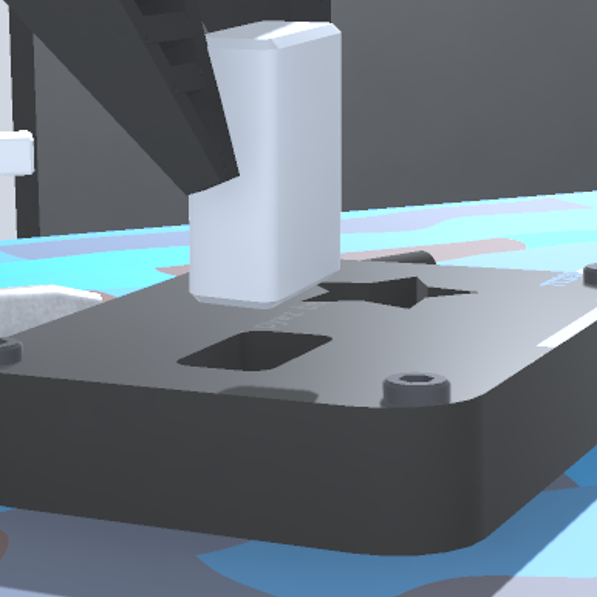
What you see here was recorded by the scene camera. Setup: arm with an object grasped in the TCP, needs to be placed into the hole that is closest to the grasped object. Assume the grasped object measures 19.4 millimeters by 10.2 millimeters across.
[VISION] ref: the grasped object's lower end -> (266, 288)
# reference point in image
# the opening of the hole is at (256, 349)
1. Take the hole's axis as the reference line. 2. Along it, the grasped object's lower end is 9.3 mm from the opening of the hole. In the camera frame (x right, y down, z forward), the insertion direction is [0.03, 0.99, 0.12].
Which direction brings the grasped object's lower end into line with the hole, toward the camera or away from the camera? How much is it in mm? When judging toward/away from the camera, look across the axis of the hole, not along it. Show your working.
Lower end at (266, 288), hole at (256, 349)
Gap along the axis ≈ 9.3 mm
Pushed straight in, it lands at (268, 373)
Its miss has a component of 23.3 px toward the camera
Scale that way ≈ 1.91 px/mm
Offset = 23.3 / 1.91 = 12.2 mm
Answer: away, 12.2 mm
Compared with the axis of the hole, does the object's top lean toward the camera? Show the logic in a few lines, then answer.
If it were straight, the object would be seen about 80° from end-on
It's seen about 77° from end-on
Its top leans 80 - 77 = 3° toward the camera, so its lower end points away from the camera
Answer: yes
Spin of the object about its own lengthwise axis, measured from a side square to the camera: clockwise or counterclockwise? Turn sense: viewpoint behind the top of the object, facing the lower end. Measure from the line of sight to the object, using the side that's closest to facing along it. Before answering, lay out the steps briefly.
Across its lower end, its midline runs from (231, 284) to (302, 292)
Square to the camera, that would run from (227, 288) to (305, 288)
So it's rolled about 24° clockwise
Answer: clockwise
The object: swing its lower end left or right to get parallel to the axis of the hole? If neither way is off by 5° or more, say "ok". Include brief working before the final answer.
Lower end at (266, 288)
20 mm back along its center line: (266, 103)
If it were straight, that would be at (262, 102)
The difference has a component of 3.1 px right
At about 9.51 px/mm, that's 3.1 / 9.51 = 0.3 mm
Its top leans asin(0.3 / 20) = 1° that way, so its lower end points left
Answer: ok
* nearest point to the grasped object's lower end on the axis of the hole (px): (254, 269)
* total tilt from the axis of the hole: 3°
